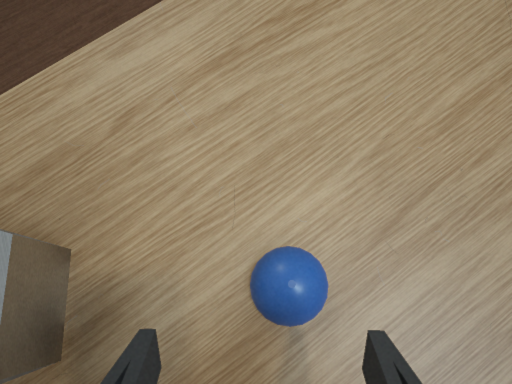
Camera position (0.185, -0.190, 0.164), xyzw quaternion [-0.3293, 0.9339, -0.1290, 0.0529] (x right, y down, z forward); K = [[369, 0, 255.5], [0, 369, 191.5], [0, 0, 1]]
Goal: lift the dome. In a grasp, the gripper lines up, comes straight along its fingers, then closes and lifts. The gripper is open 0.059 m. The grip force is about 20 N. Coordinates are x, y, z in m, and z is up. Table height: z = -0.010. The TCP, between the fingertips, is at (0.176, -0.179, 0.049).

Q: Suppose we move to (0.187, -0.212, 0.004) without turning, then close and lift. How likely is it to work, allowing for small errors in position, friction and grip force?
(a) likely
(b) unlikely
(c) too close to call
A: c

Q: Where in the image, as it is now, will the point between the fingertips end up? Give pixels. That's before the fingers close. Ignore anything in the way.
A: (290, 253)

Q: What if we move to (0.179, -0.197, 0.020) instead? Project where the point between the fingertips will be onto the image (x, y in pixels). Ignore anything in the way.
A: (286, 292)

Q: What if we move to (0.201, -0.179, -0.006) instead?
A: (217, 294)

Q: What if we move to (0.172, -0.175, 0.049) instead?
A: (264, 368)

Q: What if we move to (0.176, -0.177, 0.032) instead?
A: (259, 347)

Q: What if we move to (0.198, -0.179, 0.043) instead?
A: (208, 300)

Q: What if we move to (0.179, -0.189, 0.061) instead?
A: (277, 318)

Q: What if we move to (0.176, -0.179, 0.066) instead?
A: (261, 358)
